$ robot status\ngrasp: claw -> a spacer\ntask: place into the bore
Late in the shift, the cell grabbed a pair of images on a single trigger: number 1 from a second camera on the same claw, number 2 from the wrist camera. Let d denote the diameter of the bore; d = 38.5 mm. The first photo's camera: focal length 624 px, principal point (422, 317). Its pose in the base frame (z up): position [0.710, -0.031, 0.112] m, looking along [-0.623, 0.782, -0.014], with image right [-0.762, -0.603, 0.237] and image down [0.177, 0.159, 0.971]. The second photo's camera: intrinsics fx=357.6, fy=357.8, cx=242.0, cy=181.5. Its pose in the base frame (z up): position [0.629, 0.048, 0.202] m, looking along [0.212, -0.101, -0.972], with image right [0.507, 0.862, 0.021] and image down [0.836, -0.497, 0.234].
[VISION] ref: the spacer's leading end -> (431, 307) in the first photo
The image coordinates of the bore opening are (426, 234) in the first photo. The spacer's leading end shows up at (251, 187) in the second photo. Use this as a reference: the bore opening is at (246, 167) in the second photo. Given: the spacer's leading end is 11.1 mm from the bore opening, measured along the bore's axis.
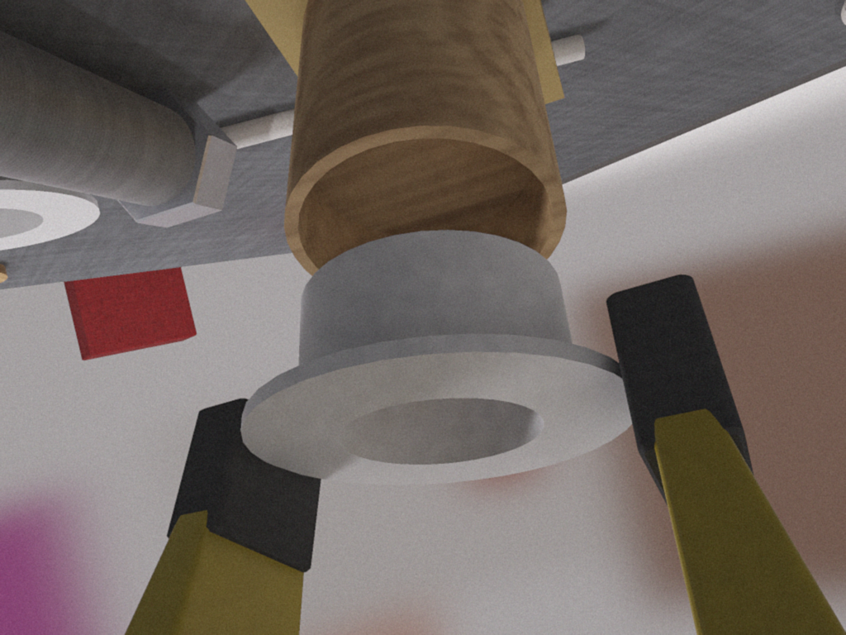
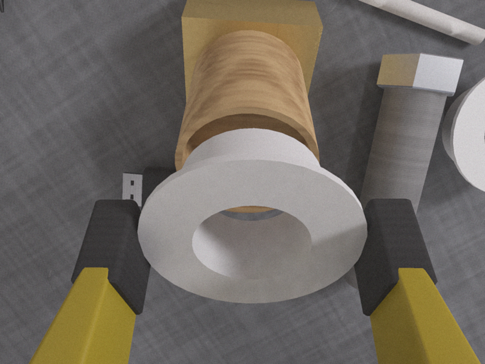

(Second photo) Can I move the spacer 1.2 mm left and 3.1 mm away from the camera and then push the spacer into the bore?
No. Tilt the spacer's back end 3.0 deg away from the camera, pivoting on its leading end. Then make that move, and slide it straight in.
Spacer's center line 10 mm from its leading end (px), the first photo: (436, 369)
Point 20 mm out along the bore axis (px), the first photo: (432, 349)
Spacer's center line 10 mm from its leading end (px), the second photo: (251, 215)
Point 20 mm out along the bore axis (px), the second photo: (246, 220)
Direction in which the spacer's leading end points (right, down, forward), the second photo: [0.01, -0.68, 0.73]
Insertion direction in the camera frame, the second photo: [0.01, -0.72, 0.70]
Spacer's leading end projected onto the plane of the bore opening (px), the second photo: (251, 159)
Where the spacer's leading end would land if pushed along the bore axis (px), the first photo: (427, 248)
